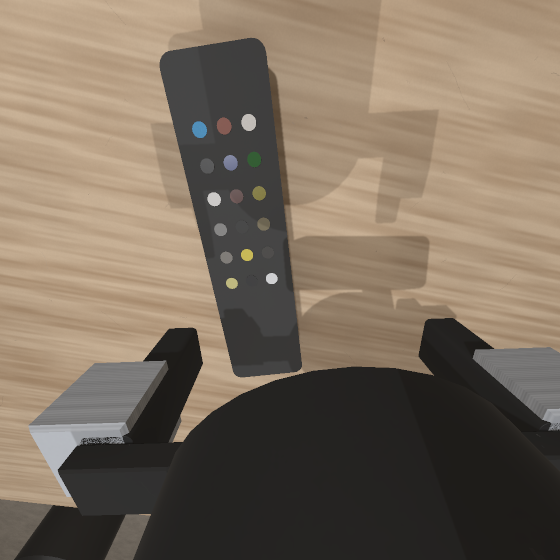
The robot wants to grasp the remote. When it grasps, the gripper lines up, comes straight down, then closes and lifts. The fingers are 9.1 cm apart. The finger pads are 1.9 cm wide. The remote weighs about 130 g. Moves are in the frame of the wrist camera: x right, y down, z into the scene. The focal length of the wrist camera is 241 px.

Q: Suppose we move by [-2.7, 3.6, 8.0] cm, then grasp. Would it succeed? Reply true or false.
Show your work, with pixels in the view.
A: Open fingertips: [199, 365] and [321, 360]
Their height above the table: 0.8 cm
Way in: clear.
The fingers overlap it by 1.1 cm from their tips.
Width at the pads: 4.7 cm
Once gripped, the pads press on it head-on.
Weight: about 130 g
Center of mass: [248, 244], 8.7 cm horizontally from the middle of where it's gripped
The pads can hold that.
Answer: true

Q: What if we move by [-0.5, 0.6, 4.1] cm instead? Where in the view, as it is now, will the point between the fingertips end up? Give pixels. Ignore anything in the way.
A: [292, 334]
